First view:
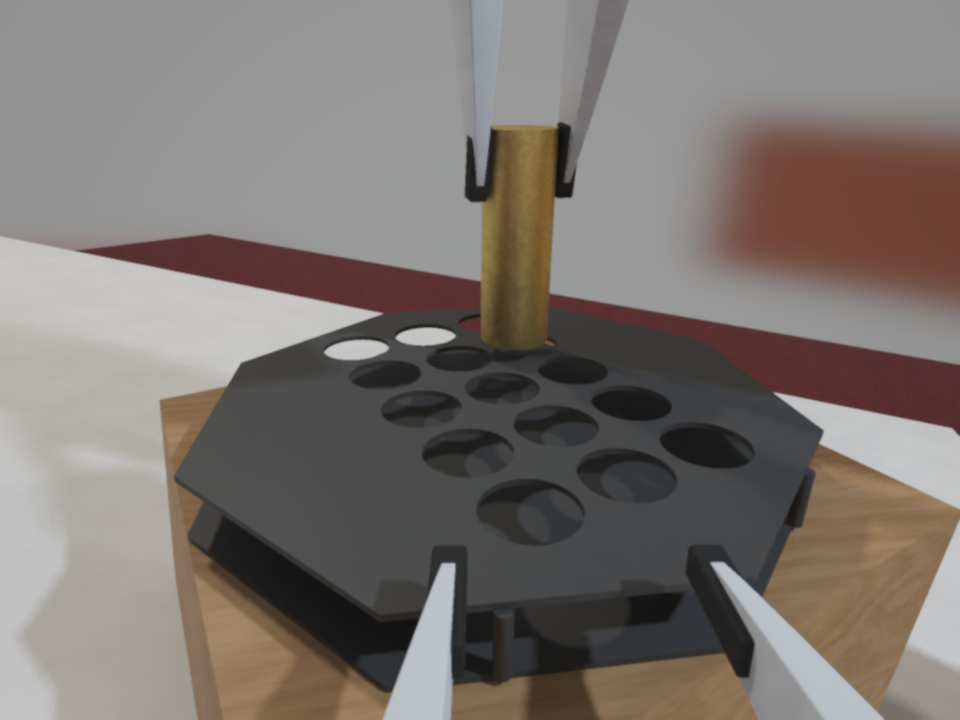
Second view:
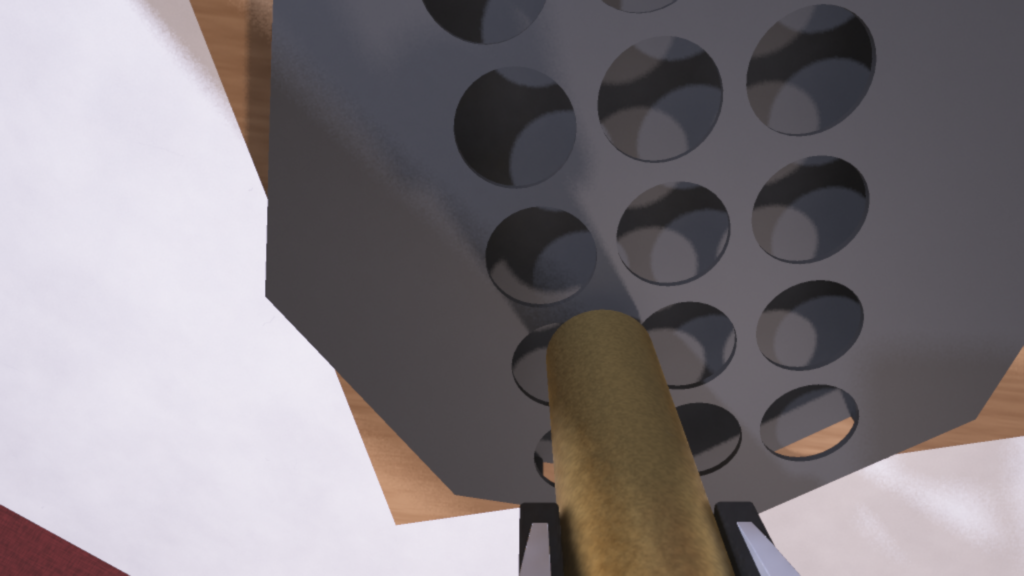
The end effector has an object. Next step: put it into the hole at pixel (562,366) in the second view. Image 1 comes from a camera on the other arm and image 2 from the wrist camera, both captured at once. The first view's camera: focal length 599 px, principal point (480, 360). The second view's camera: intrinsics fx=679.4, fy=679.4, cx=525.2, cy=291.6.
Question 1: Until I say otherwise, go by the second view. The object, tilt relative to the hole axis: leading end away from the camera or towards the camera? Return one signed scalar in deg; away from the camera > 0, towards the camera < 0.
+2.0
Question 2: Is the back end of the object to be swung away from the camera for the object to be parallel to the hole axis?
Yes
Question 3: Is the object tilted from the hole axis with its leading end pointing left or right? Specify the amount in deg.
Left, 0.9°
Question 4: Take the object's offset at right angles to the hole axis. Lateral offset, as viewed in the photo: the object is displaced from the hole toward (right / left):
Right
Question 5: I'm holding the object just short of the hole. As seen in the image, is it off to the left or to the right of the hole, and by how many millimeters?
To the right, 11.0 mm
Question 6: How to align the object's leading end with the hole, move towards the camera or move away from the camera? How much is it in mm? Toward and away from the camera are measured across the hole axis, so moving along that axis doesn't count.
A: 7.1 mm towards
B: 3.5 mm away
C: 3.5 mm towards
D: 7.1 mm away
D
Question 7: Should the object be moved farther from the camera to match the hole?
Yes
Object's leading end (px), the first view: (513, 336)
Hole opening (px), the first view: (525, 343)
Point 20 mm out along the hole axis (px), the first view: (526, 304)
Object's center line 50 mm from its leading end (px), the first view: (517, 228)
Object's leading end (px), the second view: (599, 357)
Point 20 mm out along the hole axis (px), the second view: (566, 408)
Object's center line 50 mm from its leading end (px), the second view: (624, 478)
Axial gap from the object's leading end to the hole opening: 8.0 mm
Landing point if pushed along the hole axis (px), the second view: (597, 342)
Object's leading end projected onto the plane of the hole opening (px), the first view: (513, 352)
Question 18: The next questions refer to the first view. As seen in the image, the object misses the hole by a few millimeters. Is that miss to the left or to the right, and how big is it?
To the left, 5.7 mm
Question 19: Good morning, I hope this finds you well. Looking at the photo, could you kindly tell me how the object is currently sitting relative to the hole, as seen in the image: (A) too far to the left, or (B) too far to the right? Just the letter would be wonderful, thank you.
A
